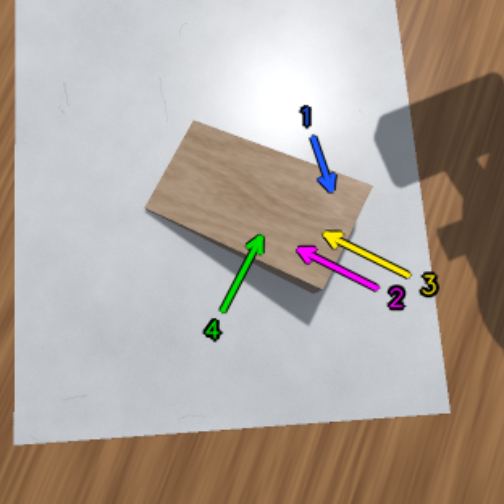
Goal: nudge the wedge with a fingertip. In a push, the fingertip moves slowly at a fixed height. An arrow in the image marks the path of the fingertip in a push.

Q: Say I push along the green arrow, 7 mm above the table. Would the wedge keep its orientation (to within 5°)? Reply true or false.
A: true
